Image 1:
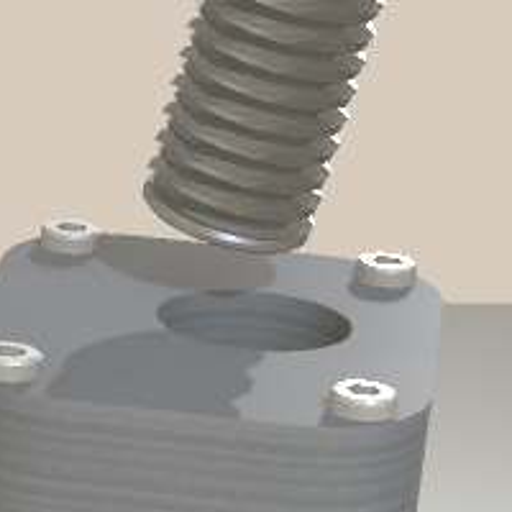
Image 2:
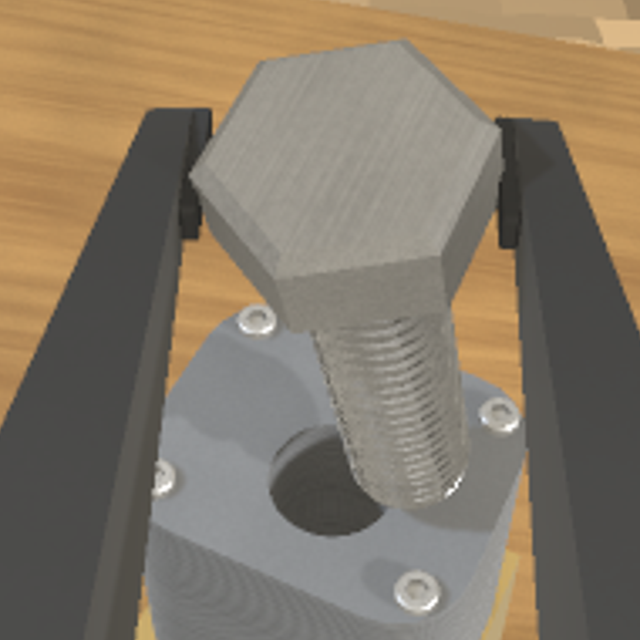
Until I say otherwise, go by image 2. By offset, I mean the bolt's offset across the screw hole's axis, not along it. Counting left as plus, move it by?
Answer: 10.0 mm
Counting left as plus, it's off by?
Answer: -10.0 mm
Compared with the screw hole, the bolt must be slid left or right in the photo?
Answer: Left
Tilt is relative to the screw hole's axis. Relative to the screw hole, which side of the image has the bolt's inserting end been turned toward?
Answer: Right
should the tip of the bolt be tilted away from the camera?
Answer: no
